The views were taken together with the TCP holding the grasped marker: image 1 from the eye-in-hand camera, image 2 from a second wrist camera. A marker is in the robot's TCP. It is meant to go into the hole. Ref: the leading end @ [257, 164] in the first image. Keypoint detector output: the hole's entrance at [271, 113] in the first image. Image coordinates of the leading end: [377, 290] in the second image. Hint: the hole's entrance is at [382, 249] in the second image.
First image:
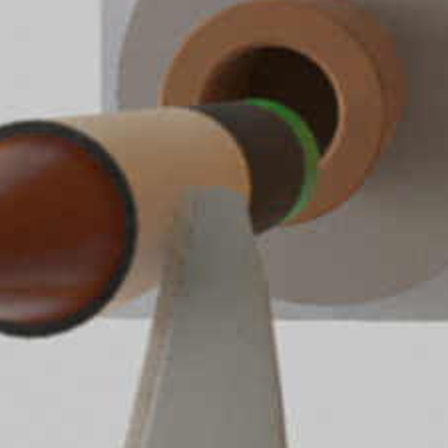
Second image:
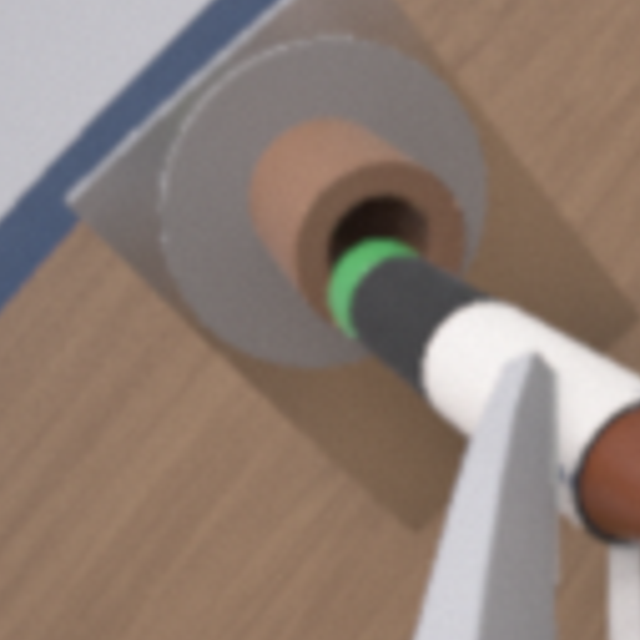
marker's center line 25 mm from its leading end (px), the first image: [211, 177]
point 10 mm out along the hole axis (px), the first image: [259, 121]
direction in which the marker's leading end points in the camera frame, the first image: [0.08, 0.08, 0.99]
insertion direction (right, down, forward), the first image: [0.03, 0.00, 1.00]
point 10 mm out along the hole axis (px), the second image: [400, 267]
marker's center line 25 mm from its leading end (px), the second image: [433, 330]
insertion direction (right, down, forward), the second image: [-0.44, -0.28, 0.85]
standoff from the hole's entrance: 11 mm
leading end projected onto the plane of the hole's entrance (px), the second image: [358, 270]
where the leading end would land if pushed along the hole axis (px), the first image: [270, 152]

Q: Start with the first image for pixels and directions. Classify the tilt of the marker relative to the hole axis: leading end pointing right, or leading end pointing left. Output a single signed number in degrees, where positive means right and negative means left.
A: 2.8

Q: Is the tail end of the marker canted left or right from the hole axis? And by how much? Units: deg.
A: 2.8 degrees left

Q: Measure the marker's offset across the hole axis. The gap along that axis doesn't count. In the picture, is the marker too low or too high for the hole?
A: It's too low in the picture.

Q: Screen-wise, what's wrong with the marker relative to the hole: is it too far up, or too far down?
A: It's too far down on the screen.

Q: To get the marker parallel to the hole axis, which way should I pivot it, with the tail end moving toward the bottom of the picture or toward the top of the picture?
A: down

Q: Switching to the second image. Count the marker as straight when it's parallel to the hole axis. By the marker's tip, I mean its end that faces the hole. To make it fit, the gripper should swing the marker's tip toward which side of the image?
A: Right

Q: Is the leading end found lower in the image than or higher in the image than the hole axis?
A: lower

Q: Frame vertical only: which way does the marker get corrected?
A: Toward the top
